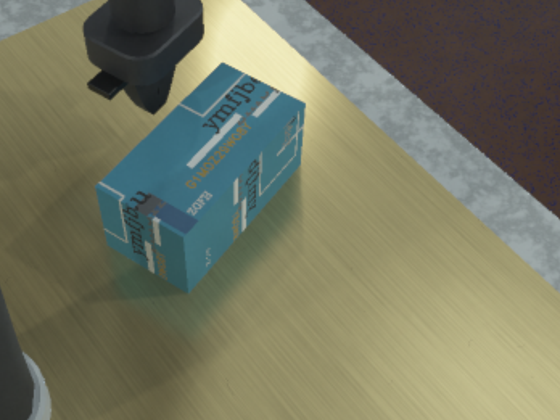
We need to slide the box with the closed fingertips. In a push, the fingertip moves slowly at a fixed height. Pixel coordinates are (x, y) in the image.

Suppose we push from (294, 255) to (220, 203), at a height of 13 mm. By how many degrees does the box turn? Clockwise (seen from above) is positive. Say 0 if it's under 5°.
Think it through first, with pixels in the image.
In the image, it goes mostly left.
The center of mass is at (205, 174). Projected to the push's height, it's at (206, 192).
The push's line passes through the center of mass.
Pushing left, through the center of mass, slides it with almost no turn.
Answer: 0
